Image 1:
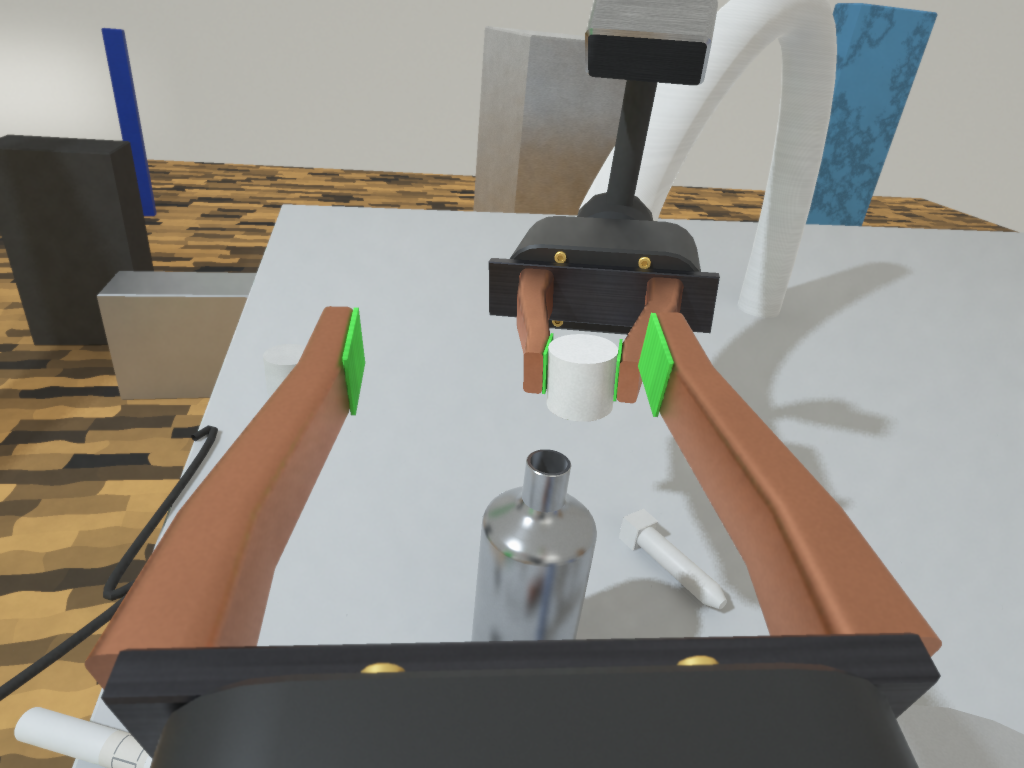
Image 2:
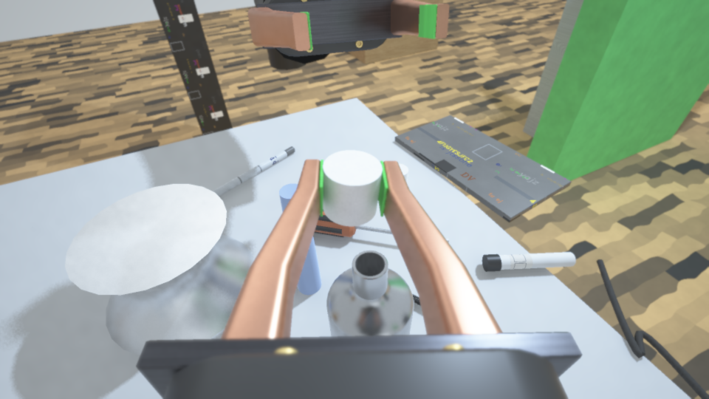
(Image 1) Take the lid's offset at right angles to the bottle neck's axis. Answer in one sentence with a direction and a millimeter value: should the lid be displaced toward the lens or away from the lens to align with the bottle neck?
It should be displaced 6.7 mm away from the lens.
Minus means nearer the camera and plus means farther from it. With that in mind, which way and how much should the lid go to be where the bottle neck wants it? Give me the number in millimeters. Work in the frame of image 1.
+6.7 mm
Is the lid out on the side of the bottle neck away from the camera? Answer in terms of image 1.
No
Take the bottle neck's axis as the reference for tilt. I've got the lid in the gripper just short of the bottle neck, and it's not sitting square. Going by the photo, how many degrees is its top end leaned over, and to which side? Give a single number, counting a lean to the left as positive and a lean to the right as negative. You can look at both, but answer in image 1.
5°
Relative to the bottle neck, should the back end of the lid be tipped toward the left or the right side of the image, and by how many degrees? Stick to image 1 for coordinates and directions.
Toward the right side, 5 degrees
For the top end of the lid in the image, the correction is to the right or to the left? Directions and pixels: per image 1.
right
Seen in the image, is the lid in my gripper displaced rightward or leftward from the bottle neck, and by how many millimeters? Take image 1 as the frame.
Rightward, 7.4 mm
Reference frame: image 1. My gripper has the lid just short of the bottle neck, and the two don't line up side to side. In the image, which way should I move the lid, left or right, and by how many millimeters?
Left, 7.4 mm
